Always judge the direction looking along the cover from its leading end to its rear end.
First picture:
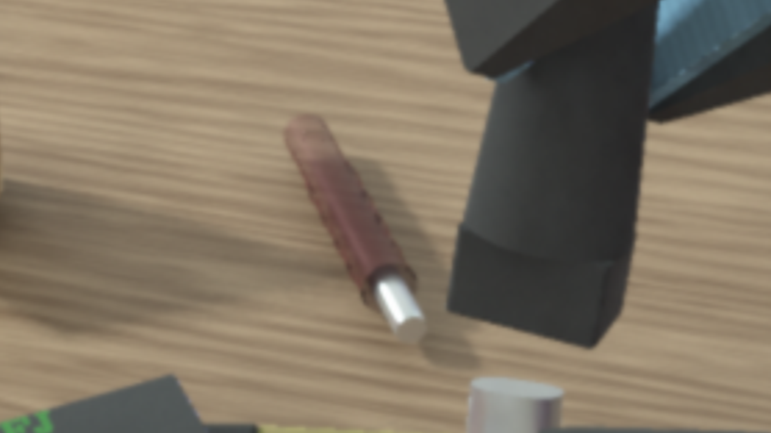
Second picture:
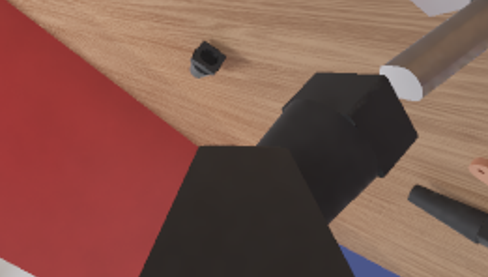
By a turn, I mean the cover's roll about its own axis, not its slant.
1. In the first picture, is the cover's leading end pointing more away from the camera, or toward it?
away
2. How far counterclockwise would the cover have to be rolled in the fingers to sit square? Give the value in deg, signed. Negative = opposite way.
33
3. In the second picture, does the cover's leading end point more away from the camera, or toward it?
away
